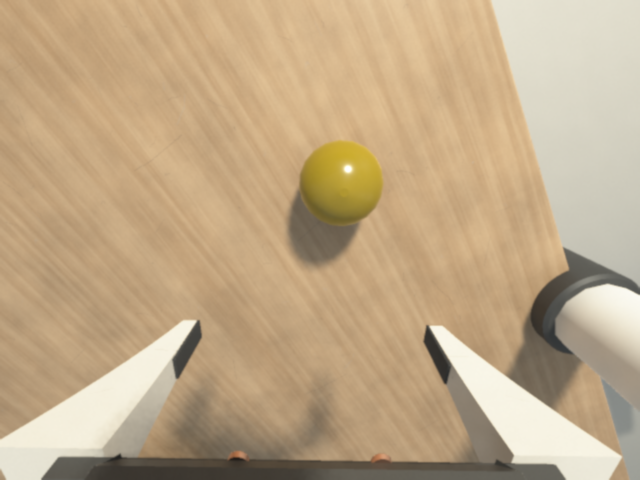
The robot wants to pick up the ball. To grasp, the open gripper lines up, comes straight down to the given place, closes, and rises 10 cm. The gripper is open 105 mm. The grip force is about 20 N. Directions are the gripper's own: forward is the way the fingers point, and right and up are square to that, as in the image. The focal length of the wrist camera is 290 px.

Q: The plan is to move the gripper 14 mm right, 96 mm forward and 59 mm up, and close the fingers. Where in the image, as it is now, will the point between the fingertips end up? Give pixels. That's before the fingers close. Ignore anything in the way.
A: (337, 175)

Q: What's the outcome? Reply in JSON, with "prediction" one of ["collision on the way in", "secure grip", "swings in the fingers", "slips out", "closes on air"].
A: {"prediction": "secure grip"}
